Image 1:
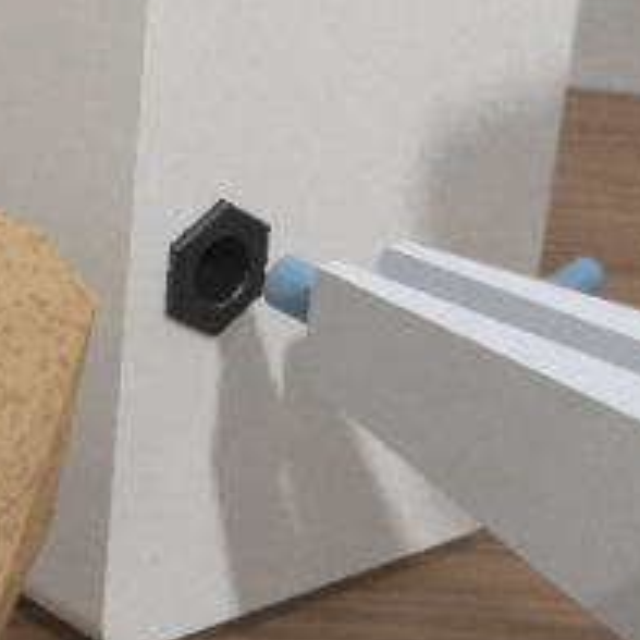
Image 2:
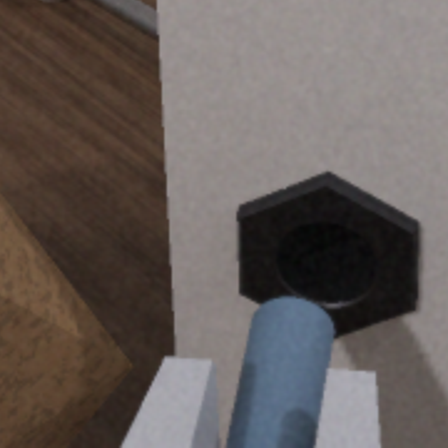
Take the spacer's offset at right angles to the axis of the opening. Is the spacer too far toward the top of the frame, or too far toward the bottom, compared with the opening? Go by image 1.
Too far toward the top
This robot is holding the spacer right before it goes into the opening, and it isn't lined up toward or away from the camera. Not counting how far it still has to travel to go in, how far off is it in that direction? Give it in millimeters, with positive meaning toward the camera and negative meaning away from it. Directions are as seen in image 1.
+2 mm
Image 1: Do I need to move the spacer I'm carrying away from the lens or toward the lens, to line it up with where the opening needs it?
I need to move it away from the lens.
